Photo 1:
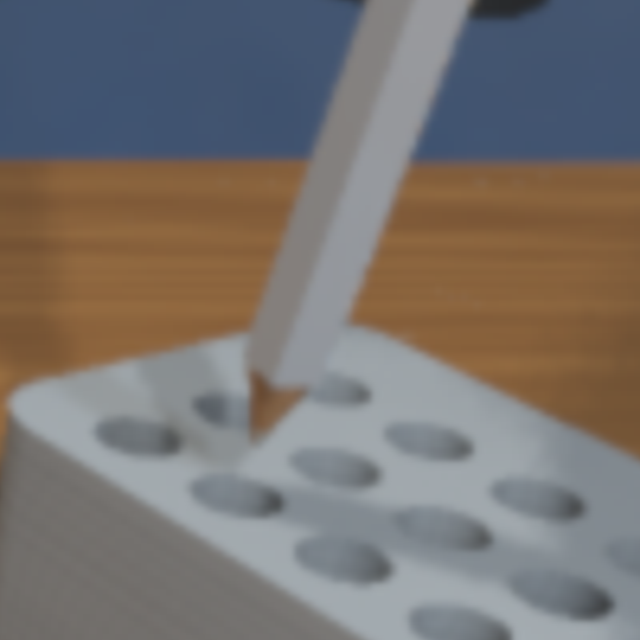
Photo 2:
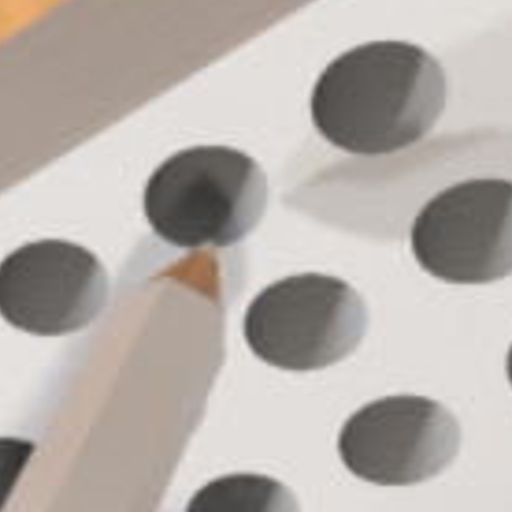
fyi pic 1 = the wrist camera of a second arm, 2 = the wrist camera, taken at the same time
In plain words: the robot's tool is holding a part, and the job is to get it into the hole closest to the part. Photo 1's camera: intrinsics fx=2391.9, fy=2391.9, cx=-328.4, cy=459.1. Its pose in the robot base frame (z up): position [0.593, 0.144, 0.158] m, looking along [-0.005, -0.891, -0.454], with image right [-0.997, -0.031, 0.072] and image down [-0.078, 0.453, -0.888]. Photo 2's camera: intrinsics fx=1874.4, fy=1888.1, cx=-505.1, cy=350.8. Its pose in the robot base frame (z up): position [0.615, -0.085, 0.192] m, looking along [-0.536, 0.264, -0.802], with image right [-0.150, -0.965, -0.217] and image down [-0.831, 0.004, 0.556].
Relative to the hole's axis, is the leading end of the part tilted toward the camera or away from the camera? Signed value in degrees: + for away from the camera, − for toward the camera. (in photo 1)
17.4
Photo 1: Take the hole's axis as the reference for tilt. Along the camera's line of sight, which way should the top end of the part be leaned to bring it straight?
Away from the camera
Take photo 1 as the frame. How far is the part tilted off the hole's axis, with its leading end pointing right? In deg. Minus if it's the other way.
-6.3
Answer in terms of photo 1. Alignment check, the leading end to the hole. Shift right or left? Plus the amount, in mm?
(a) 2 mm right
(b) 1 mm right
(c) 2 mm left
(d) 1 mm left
d
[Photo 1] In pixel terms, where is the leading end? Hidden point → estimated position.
(255, 443)
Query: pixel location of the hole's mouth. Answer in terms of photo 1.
(236, 495)
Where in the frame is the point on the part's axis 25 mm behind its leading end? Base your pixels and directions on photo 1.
(316, 278)
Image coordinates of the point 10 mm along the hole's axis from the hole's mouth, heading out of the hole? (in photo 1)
(252, 418)
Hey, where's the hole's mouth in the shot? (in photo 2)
(205, 198)
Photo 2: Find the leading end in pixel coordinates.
(210, 245)
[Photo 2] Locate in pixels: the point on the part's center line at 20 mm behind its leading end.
(147, 373)
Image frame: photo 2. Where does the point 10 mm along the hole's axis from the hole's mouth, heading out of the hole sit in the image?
(215, 255)
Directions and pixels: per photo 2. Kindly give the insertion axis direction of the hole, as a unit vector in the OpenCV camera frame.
[0.22, -0.56, 0.80]
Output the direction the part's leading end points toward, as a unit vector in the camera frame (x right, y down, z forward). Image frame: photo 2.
[0.51, -0.55, 0.66]
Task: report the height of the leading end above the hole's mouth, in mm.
7
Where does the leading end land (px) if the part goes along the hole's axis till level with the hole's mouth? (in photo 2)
(203, 206)
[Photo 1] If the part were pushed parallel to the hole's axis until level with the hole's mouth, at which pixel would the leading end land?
(244, 497)
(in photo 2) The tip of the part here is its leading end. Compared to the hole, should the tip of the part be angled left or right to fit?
Left.
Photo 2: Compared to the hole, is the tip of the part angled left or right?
Right.
